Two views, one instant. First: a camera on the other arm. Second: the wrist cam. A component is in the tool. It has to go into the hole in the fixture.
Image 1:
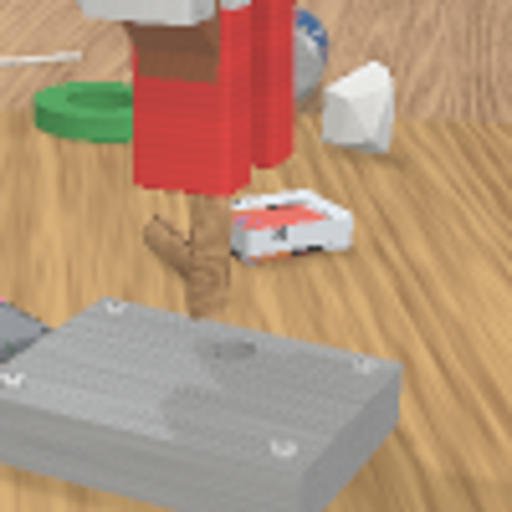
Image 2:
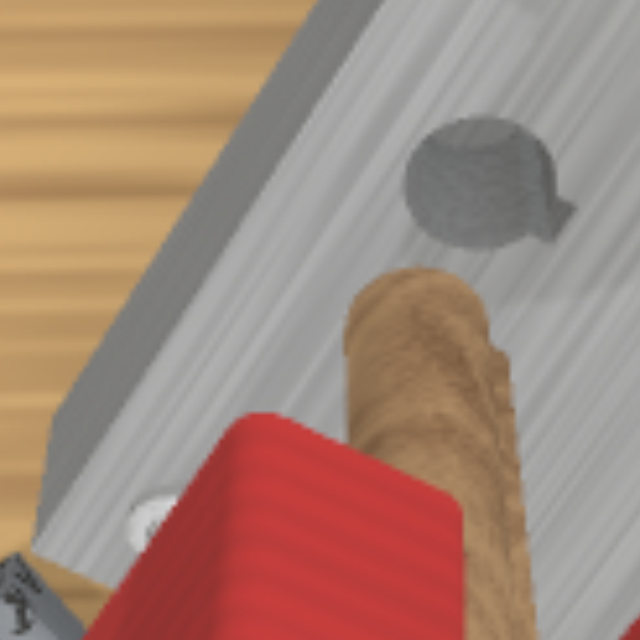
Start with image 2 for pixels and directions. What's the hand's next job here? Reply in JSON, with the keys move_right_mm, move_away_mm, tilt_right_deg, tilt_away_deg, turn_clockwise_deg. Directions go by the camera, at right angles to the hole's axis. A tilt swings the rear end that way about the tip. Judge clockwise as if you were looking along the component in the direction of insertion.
{"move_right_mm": 3.8, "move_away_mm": -4.7, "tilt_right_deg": 0, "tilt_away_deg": 0, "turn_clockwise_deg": 0}
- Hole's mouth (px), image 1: [234, 348]
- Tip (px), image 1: [206, 311]
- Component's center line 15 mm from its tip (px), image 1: [211, 232]
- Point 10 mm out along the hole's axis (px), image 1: [237, 296]
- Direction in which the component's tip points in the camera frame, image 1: [-0.08, 0.93, 0.37]
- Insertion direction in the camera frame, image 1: [-0.08, 0.93, 0.37]
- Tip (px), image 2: [416, 328]
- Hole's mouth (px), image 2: [480, 184]
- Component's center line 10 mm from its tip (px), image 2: [423, 448]
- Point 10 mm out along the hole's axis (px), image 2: [490, 290]
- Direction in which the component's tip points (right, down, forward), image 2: [-0.04, -0.33, 0.94]
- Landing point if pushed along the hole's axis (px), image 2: [413, 266]
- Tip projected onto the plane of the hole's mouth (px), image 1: [205, 340]
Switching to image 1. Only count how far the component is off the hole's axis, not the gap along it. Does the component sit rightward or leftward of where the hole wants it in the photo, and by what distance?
Leftward, 5.3 mm
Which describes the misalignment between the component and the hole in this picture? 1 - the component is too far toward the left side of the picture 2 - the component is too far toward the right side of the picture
1
